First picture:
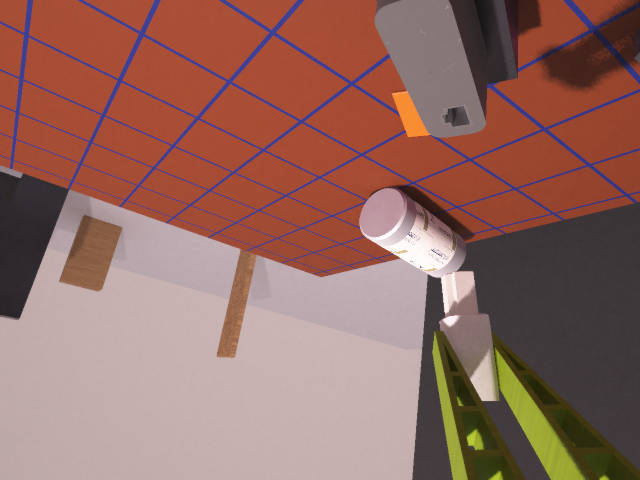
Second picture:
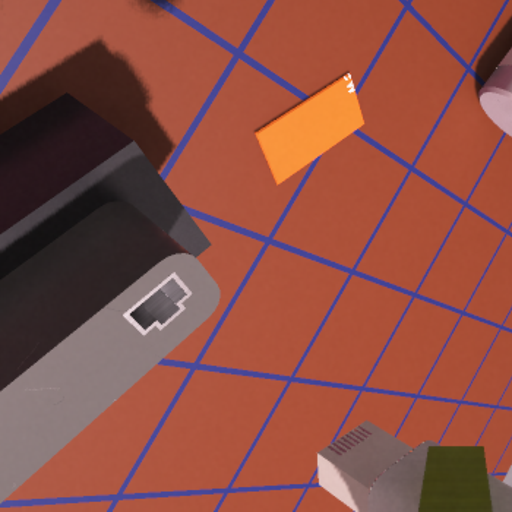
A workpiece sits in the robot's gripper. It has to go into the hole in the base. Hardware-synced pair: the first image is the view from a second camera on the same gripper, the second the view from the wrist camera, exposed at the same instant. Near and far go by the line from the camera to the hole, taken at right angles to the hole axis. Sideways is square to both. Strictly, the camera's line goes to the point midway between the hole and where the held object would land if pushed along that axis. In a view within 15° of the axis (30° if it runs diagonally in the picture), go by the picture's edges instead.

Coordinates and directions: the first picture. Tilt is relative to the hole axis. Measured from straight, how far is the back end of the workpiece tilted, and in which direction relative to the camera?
4°, away from the camera
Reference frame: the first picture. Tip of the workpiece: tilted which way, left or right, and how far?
9° to the left
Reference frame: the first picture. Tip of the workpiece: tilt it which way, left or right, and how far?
9° to the right
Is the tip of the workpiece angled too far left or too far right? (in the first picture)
Too far left
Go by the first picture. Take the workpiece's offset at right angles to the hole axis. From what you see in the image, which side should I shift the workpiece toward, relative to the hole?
The left
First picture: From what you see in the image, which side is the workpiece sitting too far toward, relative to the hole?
The right
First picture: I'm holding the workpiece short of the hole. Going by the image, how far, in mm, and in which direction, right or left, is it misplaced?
3.3 mm, right
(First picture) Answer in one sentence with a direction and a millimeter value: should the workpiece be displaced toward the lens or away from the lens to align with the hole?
It should be displaced 3.1 mm toward the lens.
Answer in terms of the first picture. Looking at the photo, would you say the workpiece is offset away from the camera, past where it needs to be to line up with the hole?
Yes
